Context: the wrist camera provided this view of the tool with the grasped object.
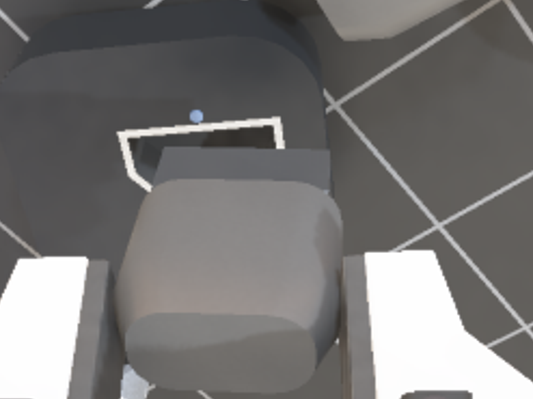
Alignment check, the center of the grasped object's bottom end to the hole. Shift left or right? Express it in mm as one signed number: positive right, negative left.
-6.6
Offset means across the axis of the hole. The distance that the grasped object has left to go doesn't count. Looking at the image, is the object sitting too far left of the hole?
No
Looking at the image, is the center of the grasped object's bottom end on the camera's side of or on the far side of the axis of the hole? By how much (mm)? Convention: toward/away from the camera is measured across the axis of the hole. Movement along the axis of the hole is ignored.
8.8 mm to the camera's side
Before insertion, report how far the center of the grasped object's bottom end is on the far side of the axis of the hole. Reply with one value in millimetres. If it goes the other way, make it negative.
-8.8
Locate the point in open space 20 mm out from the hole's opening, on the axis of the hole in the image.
[192, 241]
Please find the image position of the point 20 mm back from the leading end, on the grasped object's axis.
[232, 276]
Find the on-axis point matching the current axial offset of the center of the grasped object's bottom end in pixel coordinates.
[195, 223]
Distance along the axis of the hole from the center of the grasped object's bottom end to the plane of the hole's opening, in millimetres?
16.0 mm
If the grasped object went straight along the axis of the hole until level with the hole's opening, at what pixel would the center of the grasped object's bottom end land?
[253, 119]
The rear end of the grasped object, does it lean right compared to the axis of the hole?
no
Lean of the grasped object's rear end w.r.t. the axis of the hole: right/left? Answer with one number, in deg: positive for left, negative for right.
+2
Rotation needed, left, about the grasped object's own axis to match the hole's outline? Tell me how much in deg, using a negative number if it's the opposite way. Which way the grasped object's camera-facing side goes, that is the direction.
+6
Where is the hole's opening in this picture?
[205, 161]
